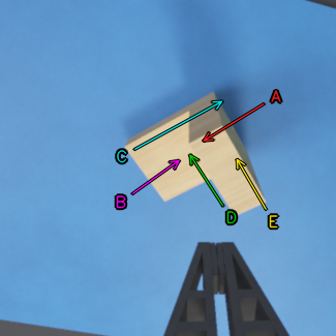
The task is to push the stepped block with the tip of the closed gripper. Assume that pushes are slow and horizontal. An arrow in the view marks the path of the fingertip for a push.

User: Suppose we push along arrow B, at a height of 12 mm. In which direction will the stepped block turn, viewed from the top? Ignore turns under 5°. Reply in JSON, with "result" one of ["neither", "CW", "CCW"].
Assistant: {"result": "neither"}
